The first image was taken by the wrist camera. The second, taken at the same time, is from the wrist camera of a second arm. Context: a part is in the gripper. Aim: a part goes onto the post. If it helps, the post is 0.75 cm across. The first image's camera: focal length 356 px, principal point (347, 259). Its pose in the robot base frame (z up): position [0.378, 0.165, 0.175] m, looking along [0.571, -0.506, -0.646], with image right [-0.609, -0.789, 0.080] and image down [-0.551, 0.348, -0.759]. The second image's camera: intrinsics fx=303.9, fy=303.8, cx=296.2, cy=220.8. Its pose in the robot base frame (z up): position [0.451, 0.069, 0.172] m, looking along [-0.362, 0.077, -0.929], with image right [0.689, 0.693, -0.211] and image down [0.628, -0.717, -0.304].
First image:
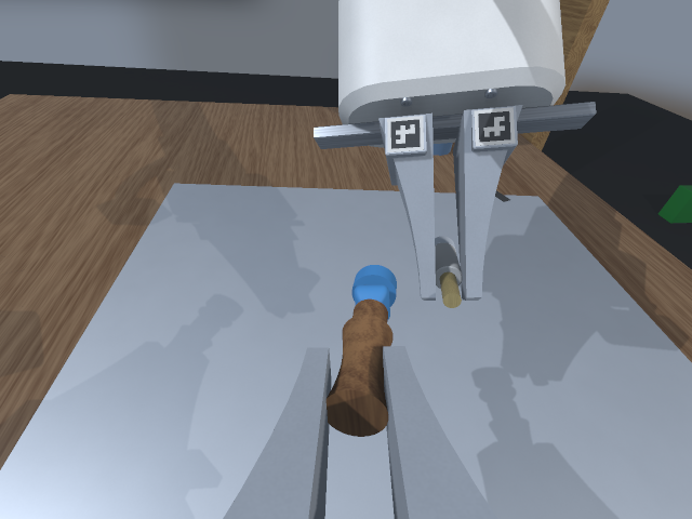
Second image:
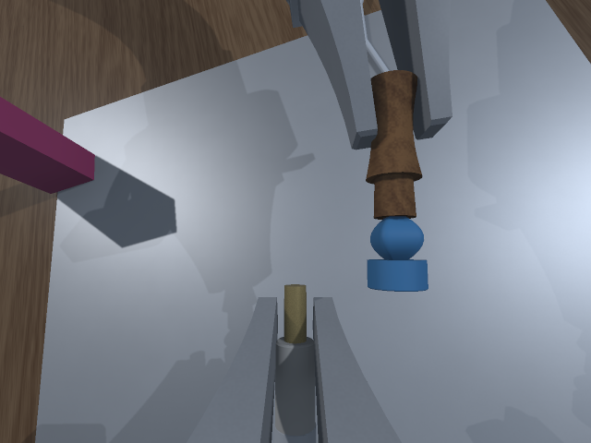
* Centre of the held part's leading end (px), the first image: (375, 282)
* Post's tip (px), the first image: (452, 300)
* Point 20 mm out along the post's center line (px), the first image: (458, 331)
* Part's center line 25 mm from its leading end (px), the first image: (370, 318)
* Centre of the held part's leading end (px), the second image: (397, 288)
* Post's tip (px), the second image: (295, 285)
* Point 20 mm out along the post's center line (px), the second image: (295, 226)
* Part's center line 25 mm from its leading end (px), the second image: (394, 208)
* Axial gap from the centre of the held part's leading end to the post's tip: 0 mm
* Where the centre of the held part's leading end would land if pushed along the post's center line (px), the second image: (397, 288)
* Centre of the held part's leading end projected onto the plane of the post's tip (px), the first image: (375, 282)

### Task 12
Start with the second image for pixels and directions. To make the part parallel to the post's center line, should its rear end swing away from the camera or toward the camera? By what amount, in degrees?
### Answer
0°

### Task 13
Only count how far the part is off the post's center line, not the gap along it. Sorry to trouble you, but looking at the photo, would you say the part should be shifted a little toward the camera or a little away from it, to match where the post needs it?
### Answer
away

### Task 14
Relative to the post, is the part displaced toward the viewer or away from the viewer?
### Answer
Toward the viewer
